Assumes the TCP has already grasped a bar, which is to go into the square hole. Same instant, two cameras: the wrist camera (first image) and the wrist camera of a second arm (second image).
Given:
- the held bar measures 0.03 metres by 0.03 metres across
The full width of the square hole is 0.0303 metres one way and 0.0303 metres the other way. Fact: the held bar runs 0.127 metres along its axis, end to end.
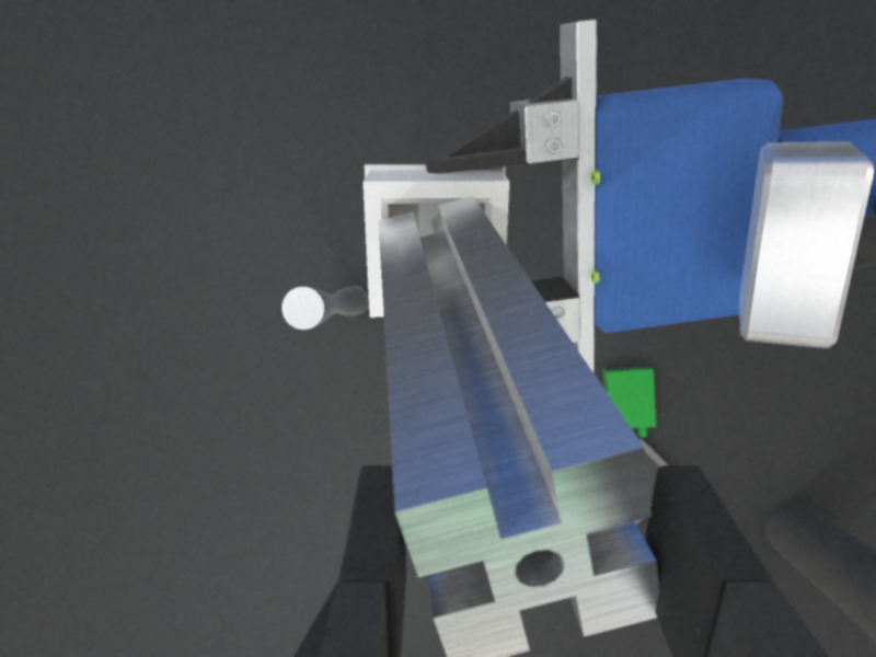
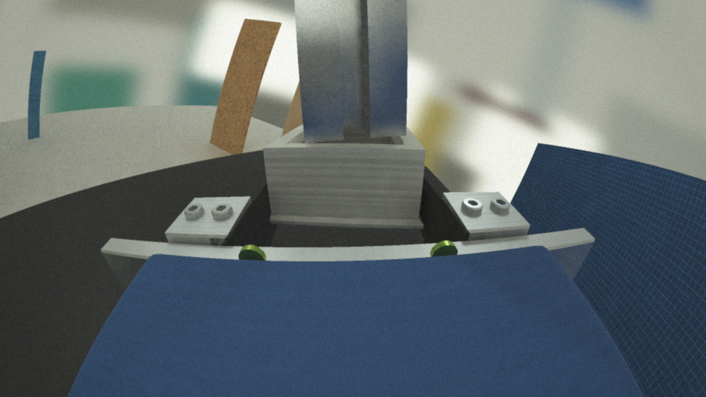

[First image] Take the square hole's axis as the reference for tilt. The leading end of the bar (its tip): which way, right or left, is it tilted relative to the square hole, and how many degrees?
Left, 5°
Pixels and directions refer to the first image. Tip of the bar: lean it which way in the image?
Right
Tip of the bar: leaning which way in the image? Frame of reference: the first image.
Left
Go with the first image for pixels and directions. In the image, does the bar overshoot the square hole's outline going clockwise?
No.
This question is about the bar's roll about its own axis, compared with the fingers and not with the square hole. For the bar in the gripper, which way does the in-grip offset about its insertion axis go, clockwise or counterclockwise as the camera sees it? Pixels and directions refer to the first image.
counterclockwise
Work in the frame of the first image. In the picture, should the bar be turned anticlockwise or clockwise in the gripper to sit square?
clockwise
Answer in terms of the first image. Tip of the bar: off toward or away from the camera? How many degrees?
Toward, 2°
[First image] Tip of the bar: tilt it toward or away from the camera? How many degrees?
Away, 2°
